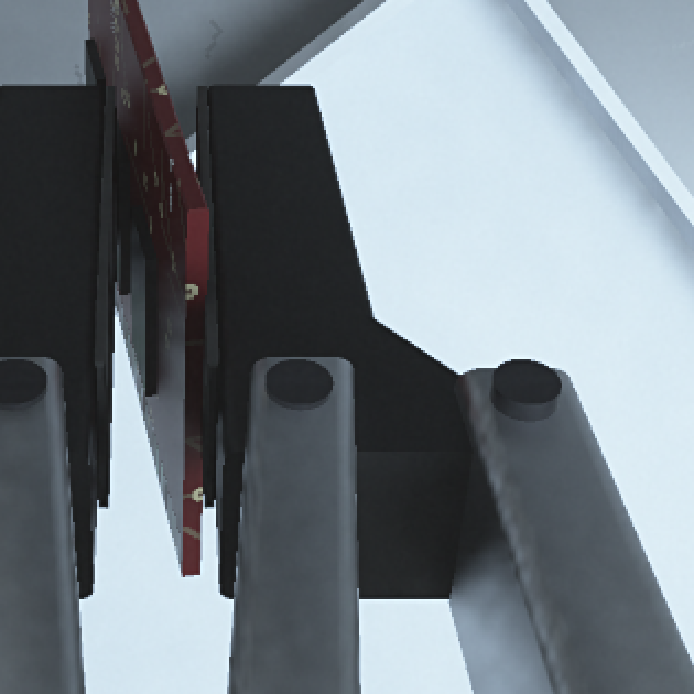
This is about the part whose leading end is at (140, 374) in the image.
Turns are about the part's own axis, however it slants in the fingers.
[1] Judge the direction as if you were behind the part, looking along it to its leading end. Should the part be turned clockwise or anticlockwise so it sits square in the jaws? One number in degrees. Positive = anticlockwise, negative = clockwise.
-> -10

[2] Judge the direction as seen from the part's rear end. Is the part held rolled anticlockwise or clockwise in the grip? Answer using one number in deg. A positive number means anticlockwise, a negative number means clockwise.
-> 10

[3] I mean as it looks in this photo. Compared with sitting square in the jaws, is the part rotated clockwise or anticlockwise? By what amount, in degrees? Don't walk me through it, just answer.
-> Anticlockwise, 10°

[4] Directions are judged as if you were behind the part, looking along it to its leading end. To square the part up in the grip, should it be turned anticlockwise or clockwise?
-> Clockwise
